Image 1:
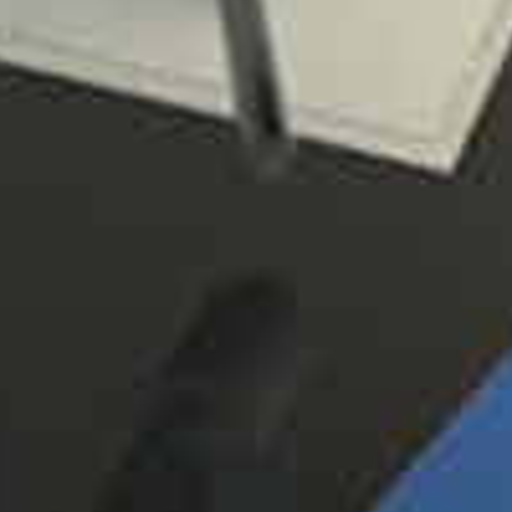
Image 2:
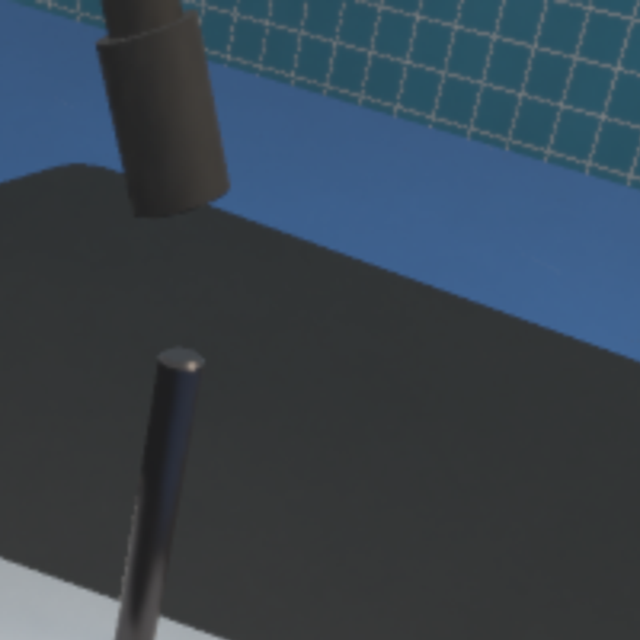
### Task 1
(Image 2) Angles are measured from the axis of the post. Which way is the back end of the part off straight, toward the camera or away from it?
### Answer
Away from the camera, by 6°.
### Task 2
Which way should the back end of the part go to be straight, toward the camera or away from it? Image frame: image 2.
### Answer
Toward the camera, by 6°.
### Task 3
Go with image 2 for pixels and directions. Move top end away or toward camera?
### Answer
toward
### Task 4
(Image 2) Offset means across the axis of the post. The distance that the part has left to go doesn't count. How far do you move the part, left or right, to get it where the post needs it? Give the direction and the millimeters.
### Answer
3 mm right
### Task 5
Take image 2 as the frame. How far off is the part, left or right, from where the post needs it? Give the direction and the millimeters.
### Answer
3 mm left
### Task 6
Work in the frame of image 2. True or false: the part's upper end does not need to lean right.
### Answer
false
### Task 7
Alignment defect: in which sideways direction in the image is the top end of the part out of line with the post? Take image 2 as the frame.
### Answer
Left
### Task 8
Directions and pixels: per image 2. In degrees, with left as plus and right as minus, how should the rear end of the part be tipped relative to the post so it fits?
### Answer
-21°
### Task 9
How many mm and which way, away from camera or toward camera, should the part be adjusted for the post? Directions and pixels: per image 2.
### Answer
6 mm away from the camera.
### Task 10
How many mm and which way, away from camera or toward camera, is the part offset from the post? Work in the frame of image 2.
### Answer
6 mm toward the camera.
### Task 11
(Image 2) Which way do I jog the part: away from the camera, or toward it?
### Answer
away
